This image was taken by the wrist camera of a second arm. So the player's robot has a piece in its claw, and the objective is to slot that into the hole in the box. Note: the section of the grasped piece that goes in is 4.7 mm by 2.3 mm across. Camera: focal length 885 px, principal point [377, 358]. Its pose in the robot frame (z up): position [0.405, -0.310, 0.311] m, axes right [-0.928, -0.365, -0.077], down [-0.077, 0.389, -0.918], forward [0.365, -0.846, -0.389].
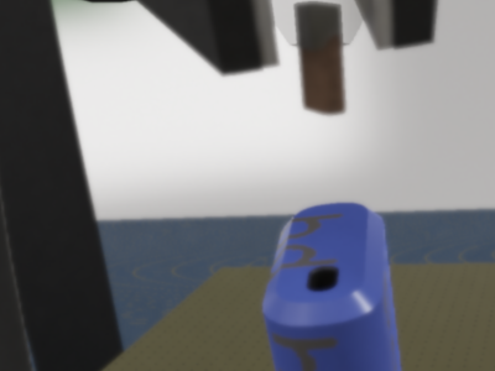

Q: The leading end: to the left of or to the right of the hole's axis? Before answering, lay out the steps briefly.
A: Leading end at [324, 110], hole at [322, 278]
Gap along the axis ≈ 18.4 mm
Pushed straight in, it lands at [352, 305]
Its miss has a component of 25.2 px to the right
Scale that way ≈ 10.4 px/mm
Offset = 25.2 / 10.4 = 2.4 mm
Answer: right
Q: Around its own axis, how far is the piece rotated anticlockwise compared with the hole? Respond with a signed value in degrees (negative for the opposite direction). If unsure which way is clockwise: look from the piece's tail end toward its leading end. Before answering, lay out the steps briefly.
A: Across its leading end, its midline runs from [312, 112] to [335, 108]
Matched to the hole, that would run from [310, 110] to [338, 109]
So it's rolled about 38° anticlockwise
Answer: +38
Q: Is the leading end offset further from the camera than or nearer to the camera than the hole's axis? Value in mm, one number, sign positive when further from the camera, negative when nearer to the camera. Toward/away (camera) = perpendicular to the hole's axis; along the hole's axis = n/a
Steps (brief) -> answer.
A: Leading end at [324, 110], hole at [322, 278]
Gap along the axis ≈ 18.4 mm
Pushed straight in, it lands at [352, 305]
Its miss has a component of 31.4 px nearer to the camera
Scale that way ≈ 4.8 px/mm
Offset = 31.4 / 4.8 = 6.5 mm
Answer: -6.5
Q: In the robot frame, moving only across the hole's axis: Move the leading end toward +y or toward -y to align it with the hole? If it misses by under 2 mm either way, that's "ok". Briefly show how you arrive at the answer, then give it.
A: Move to the right ≈ -2.4 mm, along [-0.89, -0.45, 0.05]
Move further from the camera ≈ 6.5 mm, along [0.45, -0.88, 0.16]
y: -2.4 × -0.45 + 6.5 × -0.88 = -4.6 mm
Answer: -y
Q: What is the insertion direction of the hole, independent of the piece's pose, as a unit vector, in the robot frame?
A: [0.03, -0.16, -0.99]
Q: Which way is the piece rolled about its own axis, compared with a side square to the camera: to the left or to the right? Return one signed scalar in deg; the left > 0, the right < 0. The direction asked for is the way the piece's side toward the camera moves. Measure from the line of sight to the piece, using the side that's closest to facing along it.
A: -33
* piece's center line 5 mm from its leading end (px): [319, 46]
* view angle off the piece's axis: 77°
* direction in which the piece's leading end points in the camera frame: [0.04, 0.88, 0.48]
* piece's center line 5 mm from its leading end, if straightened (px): [315, 47]
